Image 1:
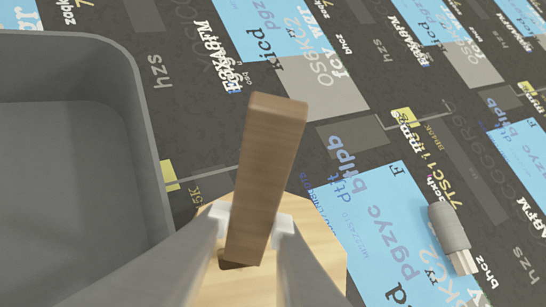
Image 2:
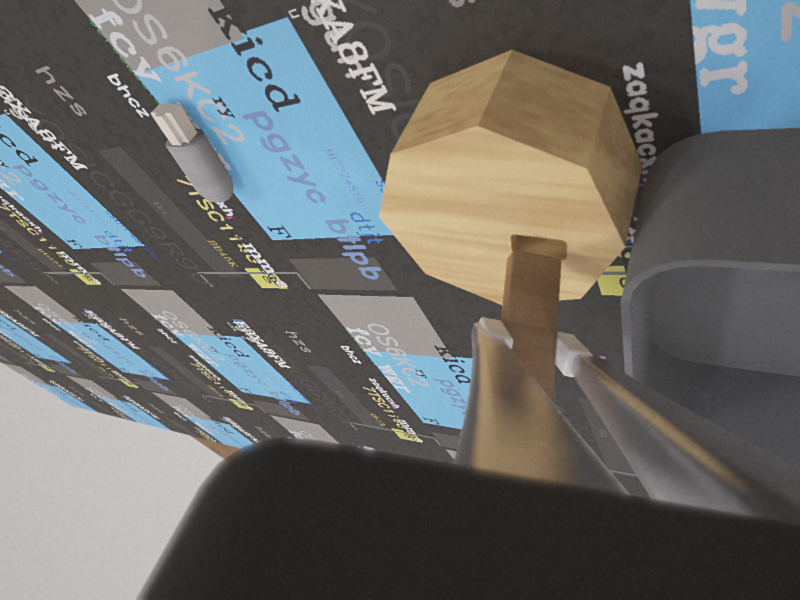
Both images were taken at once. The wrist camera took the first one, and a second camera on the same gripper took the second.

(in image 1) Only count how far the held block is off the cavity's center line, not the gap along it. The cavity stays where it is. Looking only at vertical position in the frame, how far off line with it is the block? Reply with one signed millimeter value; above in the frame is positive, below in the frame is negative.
-1.2 mm

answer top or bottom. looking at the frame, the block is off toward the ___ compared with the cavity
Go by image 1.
bottom

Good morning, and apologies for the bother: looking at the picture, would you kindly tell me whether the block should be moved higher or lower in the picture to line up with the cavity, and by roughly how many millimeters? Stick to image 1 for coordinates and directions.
Higher, by 1.2 mm

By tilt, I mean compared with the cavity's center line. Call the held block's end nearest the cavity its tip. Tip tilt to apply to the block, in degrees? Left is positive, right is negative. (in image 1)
+12°

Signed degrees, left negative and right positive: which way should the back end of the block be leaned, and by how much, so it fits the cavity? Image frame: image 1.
+12°

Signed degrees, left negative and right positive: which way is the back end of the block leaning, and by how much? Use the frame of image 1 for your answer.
-12°

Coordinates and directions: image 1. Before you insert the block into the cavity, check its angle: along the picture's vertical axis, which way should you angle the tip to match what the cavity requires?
Up

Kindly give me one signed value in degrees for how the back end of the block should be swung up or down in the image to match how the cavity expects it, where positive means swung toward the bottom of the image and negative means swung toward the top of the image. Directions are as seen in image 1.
+12°

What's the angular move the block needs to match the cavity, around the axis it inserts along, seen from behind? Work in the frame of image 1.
24 degrees counterclockwise

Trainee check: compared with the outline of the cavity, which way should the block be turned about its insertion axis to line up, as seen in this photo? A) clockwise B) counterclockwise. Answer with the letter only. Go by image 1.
B

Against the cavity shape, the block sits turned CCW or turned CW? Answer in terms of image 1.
CW
